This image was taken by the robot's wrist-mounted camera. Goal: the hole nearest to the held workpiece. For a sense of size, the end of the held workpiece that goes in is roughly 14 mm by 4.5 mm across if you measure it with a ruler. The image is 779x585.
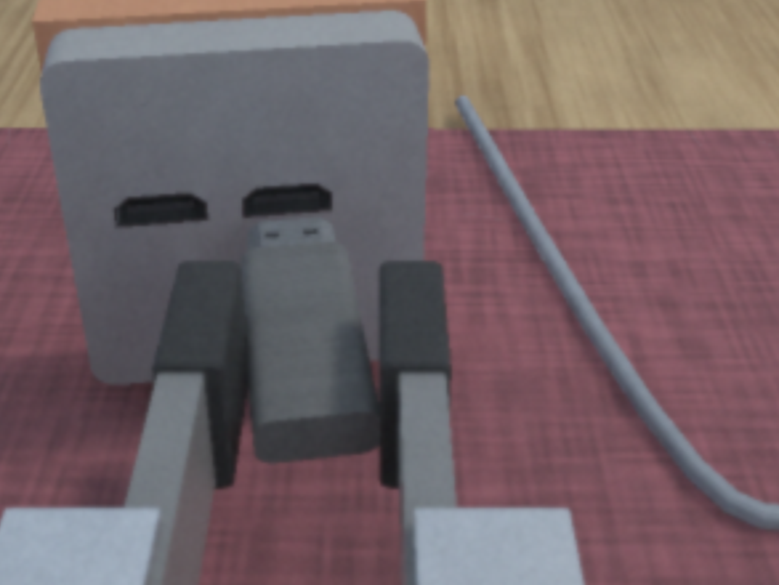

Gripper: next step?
It's lined up and straight, so slide it straight in.
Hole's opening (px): (287, 199)
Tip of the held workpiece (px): (289, 230)
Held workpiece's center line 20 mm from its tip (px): (300, 307)
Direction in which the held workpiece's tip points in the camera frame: [-0.15, -0.51, 0.85]
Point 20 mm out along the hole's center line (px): (296, 271)
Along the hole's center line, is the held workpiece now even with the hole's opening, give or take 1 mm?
No
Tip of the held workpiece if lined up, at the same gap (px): (291, 229)
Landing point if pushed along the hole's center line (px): (285, 200)
